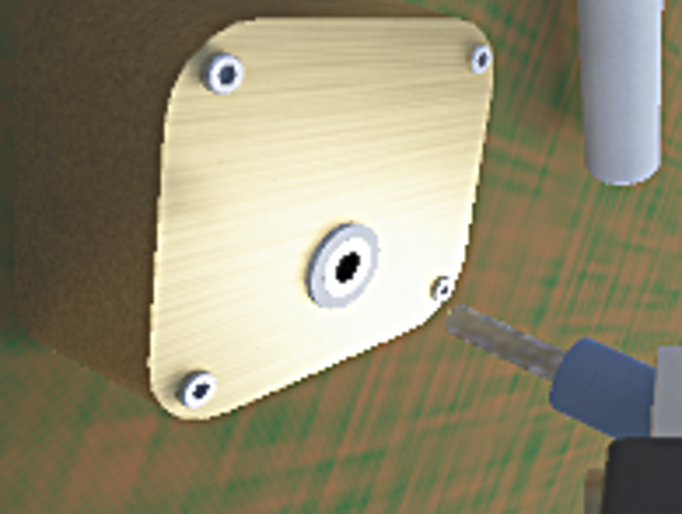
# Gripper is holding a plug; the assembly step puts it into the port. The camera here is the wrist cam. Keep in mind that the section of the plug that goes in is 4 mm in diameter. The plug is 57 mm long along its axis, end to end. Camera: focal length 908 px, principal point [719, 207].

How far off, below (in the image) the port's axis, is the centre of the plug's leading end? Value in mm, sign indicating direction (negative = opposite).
0.5
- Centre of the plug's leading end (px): [452, 317]
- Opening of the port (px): [347, 267]
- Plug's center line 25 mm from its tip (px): [622, 396]
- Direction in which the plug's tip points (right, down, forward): [-0.89, -0.34, 0.31]
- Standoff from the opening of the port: 16.4 mm
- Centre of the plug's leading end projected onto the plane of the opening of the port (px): [350, 273]
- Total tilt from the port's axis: 1°
